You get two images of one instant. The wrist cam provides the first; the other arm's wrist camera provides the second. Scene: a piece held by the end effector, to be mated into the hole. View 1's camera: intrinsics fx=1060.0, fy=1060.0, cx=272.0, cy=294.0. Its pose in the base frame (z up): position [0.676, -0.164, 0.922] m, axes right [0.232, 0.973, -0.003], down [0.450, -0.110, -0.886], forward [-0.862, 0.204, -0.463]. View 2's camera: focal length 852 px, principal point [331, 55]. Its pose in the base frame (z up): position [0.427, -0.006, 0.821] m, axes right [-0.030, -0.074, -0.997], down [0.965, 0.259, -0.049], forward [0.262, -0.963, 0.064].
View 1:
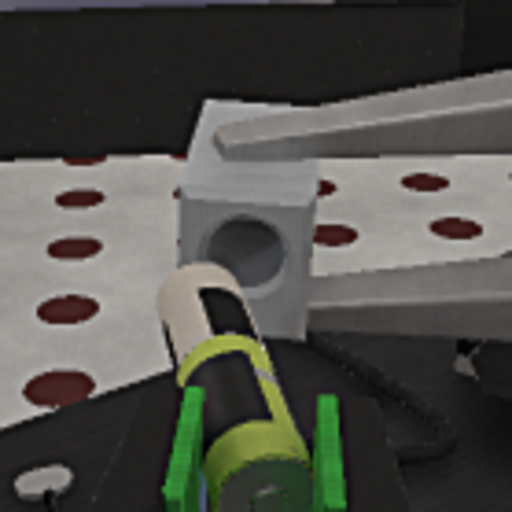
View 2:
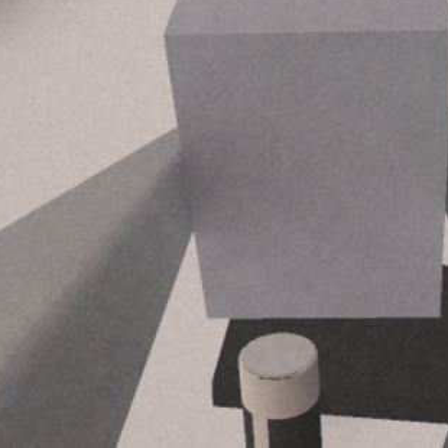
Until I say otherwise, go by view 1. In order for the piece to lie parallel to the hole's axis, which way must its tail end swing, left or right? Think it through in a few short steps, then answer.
Tip at [198, 298]
50 mm back along its center line: [267, 498]
If it were straight, that would be at [153, 494]
The difference has a component of 112.8 px right
At about 7.78 px/mm, that's 112.8 / 7.78 = 14.5 mm
Its tail end leans asin(14.5 / 50) = 17° that way, so its tip points left
Final answer: Left
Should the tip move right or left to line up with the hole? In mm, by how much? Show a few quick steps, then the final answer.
Tip at [198, 298], hole at [245, 257]
Gap along the axis ≈ 29.0 mm
Pushed straight in, it lands at [215, 223]
Its miss has a component of 35.5 px left
Scale that way ≈ 5.17 px/mm
Offset = 35.5 / 5.17 = 6.9 mm
Final answer: 6.9 mm right
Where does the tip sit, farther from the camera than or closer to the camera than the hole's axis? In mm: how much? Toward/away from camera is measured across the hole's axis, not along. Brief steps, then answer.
View 1: tip at [198, 298], hole at [245, 257]
View 2: tip at [278, 353], hole at [307, 261]
Let g be the gap along the axis, d the offset away from view 1's camera, and s the offset to the right in view 1
s ≈ -6.9 mm
In view 1 it looks 8.1 mm out along the axis: 0.47 g + 0.88 d + 0.03 s = 8.1
In view 2 it looks 15.8 mm out along the axis: 0.71 g - 0.03 d + 0.71 s = 15.8
Solving: g = 28.9 mm, d = -6.0 mm
Final answer: 6.0 mm closer
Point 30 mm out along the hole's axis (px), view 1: [231, 339]
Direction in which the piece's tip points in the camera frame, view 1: [-0.24, -0.51, 0.82]
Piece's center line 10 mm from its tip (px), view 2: [281, 401]
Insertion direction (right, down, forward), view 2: [-0.03, -0.85, -0.52]
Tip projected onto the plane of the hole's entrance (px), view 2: [266, 235]
